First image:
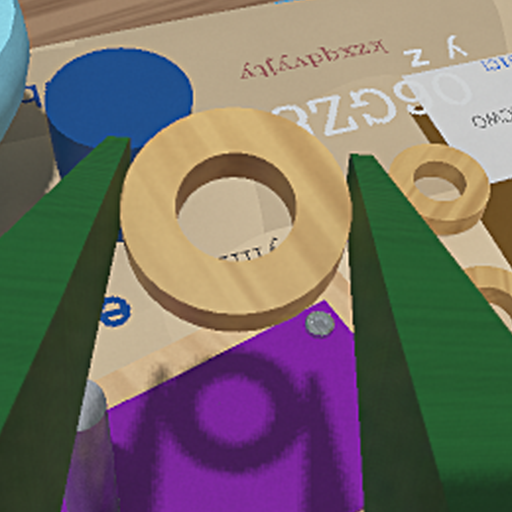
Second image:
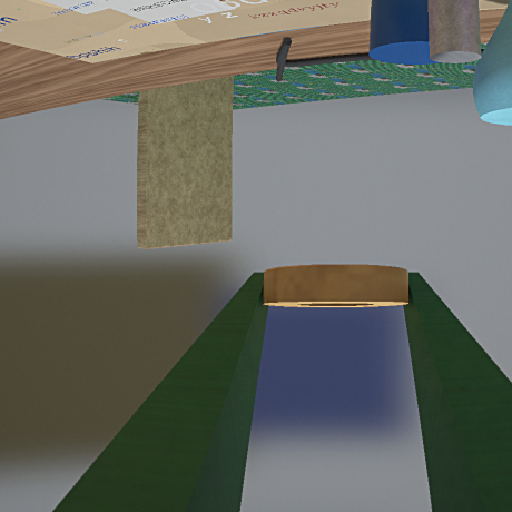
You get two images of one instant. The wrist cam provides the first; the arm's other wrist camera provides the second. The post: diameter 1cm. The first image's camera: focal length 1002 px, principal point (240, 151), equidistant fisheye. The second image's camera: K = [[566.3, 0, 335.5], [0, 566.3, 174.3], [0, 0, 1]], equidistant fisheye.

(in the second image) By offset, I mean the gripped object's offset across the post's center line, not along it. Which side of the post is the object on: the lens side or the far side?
the far side

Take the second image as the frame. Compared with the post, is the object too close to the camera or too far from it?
Too far

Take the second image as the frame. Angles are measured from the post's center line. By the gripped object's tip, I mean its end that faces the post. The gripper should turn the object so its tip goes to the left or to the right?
So the tip goes to the right.

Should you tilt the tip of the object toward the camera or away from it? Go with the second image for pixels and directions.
toward

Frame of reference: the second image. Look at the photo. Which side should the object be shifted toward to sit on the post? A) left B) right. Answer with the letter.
B

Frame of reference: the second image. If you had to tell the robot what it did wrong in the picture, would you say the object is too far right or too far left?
I'd say it's too far left.
